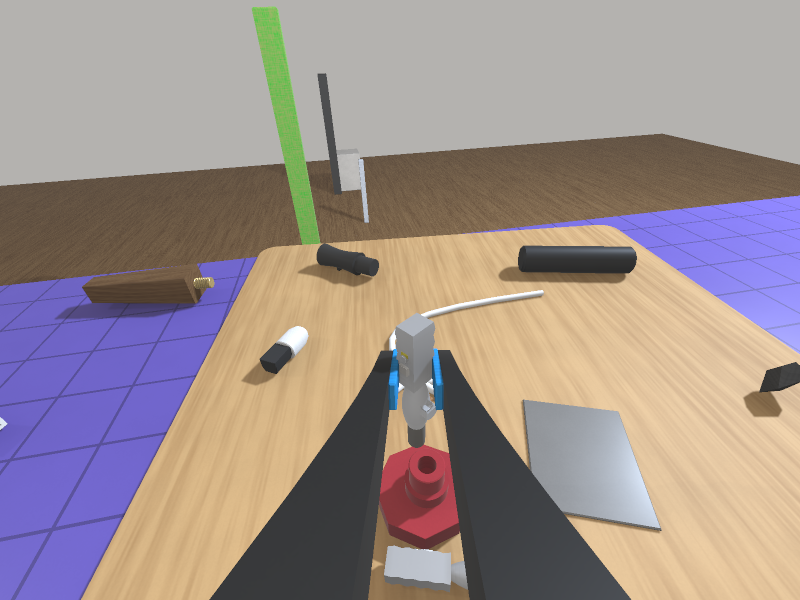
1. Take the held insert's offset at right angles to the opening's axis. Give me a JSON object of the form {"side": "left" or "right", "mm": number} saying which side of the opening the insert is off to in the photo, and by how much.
{"side": "left", "mm": 4.4}
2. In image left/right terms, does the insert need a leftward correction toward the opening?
No
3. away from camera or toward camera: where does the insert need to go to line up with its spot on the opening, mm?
toward camera, 4.1 mm
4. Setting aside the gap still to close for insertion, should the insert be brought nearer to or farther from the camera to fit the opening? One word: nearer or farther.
nearer
